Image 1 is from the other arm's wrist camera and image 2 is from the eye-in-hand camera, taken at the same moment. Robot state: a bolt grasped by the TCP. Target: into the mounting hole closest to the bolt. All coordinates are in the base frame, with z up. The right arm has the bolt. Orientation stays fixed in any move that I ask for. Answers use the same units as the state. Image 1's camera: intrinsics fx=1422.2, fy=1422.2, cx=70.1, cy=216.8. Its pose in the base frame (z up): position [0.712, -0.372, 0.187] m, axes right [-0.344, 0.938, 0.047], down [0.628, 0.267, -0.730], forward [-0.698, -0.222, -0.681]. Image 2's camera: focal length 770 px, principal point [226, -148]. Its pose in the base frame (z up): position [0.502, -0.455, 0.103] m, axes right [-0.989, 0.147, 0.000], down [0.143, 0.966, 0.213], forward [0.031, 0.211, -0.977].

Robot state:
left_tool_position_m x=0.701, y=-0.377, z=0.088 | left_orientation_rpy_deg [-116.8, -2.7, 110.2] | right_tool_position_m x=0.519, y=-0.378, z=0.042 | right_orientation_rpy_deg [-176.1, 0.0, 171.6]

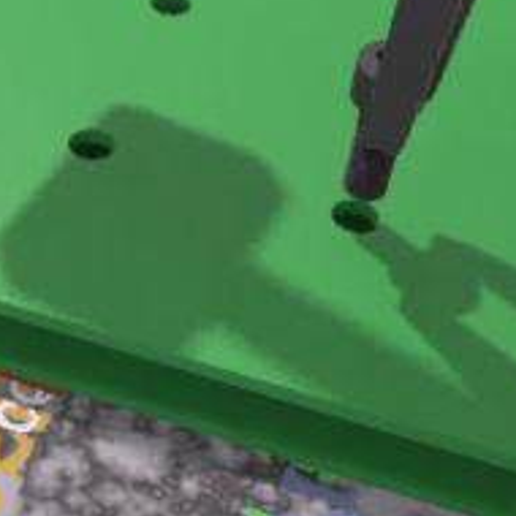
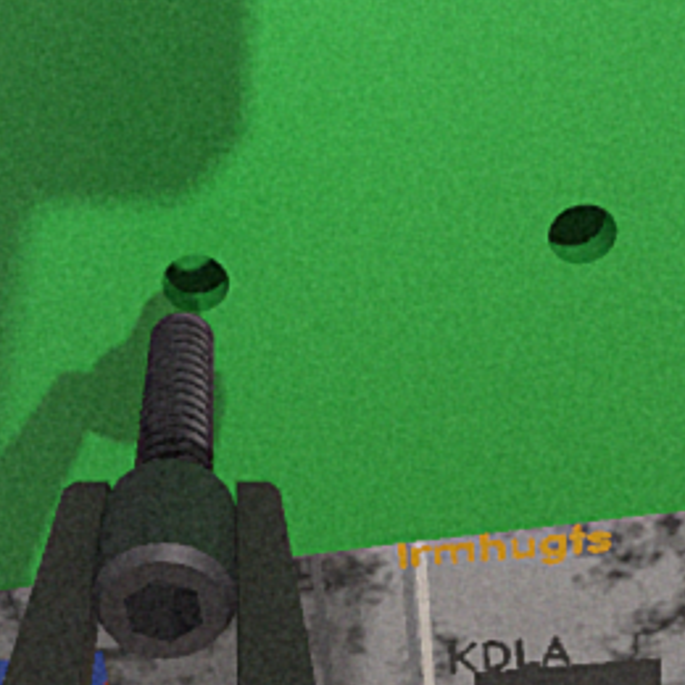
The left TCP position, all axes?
x=0.701, y=-0.377, z=0.088
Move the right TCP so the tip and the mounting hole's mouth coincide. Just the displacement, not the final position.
x=-0.001, y=0.000, z=-0.008
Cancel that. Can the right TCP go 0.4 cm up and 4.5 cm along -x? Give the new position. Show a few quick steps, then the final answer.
Now at x=0.519, y=-0.378, z=0.042
Move by x=-0.045, y=0.000, z=0.004
x: 0.519 - 0.045 = 0.474
y: -0.378 + 0.000 = -0.378
z: 0.042 + 0.004 = 0.046
Answer: x=0.474, y=-0.378, z=0.046
